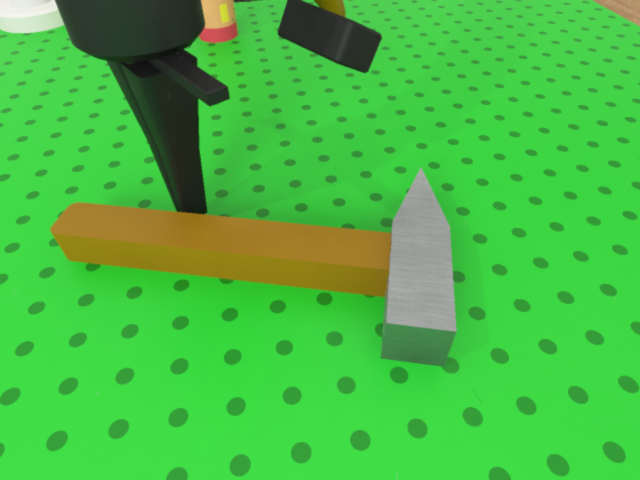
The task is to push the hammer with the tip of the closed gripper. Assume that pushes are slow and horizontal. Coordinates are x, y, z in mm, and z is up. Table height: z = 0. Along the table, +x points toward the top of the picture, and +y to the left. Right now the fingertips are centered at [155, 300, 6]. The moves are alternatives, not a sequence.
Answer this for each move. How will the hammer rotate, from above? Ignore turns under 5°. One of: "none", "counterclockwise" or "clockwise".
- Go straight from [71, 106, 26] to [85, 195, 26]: clockwise
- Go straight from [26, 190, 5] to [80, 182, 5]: none
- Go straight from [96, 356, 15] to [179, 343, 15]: clockwise
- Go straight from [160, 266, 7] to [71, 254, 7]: counterclockwise
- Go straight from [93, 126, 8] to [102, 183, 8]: none
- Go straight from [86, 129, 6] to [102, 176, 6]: none
